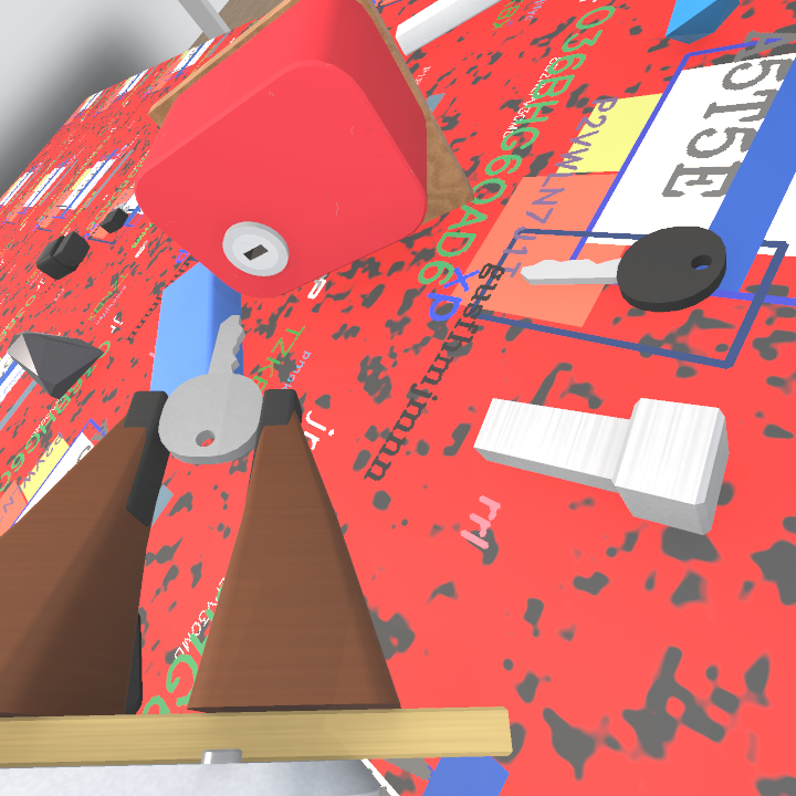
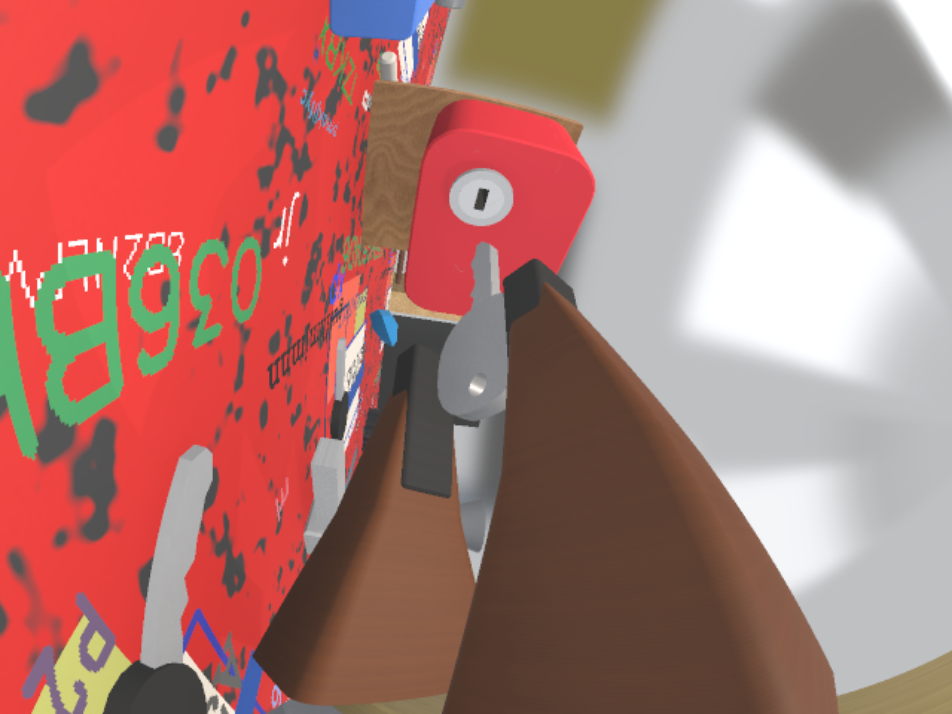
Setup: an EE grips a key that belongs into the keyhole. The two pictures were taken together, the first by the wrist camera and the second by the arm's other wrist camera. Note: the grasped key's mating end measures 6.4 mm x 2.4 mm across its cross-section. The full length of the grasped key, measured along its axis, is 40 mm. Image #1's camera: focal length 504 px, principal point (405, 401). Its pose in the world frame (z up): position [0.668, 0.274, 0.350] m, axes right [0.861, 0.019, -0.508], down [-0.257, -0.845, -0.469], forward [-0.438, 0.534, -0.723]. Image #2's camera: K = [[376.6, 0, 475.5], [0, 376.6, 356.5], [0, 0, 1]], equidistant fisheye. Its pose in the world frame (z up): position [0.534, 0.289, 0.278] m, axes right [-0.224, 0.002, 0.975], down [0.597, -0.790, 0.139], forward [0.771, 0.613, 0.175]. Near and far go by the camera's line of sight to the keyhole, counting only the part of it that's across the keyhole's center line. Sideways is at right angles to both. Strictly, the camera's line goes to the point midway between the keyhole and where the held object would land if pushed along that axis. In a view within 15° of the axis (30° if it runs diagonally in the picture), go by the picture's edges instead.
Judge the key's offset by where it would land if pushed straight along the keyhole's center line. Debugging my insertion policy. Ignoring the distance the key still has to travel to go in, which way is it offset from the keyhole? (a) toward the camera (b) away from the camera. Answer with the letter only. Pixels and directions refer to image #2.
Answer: a

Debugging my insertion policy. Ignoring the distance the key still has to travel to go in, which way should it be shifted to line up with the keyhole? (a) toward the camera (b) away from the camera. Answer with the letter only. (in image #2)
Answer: b
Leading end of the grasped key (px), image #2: (482, 246)
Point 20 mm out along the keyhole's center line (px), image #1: (241, 306)

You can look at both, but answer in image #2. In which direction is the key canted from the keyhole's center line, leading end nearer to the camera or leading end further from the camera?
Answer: Nearer

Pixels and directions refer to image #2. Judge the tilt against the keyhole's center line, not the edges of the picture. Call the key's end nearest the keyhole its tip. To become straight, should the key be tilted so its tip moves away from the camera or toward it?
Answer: It should be tilted so its tip moves away from the camera.
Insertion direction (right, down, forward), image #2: [0.00, -0.79, 0.61]
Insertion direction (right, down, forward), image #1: [0.02, -0.85, 0.53]
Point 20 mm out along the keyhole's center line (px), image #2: (482, 240)
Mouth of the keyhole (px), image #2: (481, 199)
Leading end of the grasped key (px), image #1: (236, 318)
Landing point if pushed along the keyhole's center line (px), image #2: (481, 197)
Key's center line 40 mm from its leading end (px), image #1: (203, 460)
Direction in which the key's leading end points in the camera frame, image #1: [-0.02, -0.82, 0.57]

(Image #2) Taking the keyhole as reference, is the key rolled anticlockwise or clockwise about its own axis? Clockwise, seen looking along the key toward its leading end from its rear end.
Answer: Clockwise
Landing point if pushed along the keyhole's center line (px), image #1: (253, 253)
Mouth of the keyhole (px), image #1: (255, 252)
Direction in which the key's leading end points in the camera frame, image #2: [0.00, -0.82, 0.57]
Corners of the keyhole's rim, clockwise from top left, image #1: (242, 253), (261, 244), (268, 251), (250, 260)
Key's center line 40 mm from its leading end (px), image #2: (485, 411)
